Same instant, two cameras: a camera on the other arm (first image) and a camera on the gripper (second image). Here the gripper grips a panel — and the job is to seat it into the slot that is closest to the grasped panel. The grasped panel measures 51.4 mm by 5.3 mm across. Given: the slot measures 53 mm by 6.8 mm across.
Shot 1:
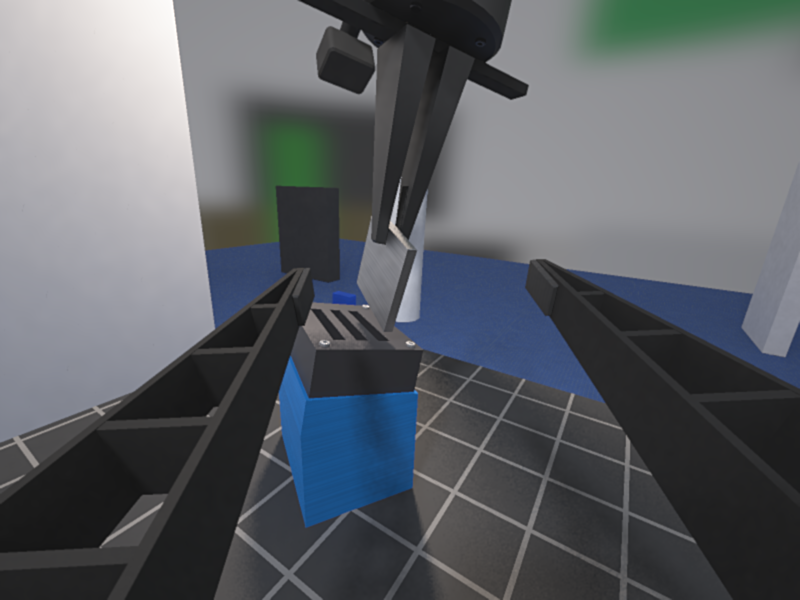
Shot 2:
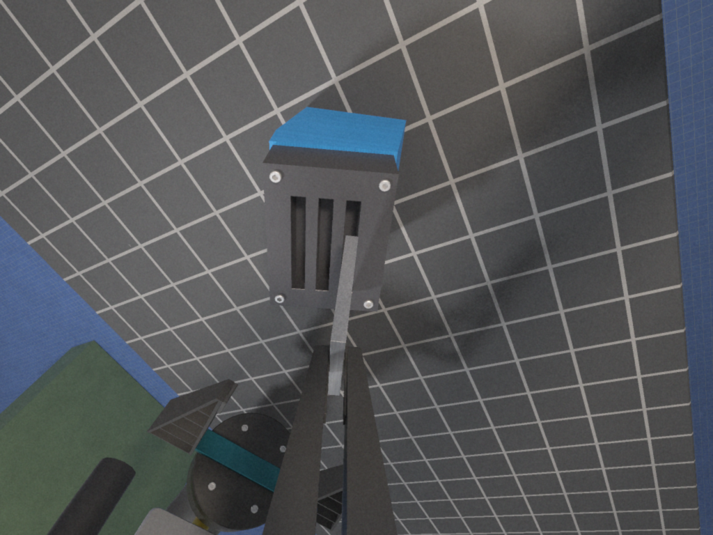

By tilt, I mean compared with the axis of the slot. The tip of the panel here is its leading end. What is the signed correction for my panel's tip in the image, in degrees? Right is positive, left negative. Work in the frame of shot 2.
-5.0°
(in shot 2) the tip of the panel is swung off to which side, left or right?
right
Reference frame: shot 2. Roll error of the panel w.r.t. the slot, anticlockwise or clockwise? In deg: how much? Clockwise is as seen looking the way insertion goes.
0.0 deg
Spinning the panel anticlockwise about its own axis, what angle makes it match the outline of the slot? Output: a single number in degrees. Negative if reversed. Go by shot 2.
0.0
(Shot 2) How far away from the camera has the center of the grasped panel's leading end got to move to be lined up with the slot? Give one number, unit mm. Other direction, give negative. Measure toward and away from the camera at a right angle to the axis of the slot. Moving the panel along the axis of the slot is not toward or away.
-4
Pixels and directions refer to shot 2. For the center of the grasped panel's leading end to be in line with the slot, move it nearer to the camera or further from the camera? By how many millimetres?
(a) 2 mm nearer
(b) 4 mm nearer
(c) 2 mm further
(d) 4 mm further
b
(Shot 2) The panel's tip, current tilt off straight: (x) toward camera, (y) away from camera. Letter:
x
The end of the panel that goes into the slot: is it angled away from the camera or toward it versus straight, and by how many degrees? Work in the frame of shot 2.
Toward the camera, 16.9°
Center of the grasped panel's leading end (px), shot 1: (372, 305)
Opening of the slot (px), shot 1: (366, 324)
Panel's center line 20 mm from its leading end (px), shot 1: (380, 276)
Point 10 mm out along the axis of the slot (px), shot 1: (369, 308)
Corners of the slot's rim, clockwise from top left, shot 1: (347, 310), (357, 311), (389, 340), (378, 340)
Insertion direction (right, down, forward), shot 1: [-0.19, 0.96, 0.22]
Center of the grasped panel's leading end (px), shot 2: (348, 272)
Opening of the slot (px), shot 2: (349, 250)
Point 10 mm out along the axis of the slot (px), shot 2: (349, 261)
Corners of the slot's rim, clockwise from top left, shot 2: (346, 200), (361, 201), (352, 292), (339, 291)
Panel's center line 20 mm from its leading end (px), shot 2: (343, 308)
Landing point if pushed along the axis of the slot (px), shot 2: (348, 257)
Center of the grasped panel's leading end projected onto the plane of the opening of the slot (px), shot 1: (369, 326)
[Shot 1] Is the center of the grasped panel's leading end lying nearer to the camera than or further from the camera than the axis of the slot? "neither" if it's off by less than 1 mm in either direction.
Nearer
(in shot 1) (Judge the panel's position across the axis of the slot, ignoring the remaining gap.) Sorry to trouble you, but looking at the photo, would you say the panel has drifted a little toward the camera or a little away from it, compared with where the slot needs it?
toward
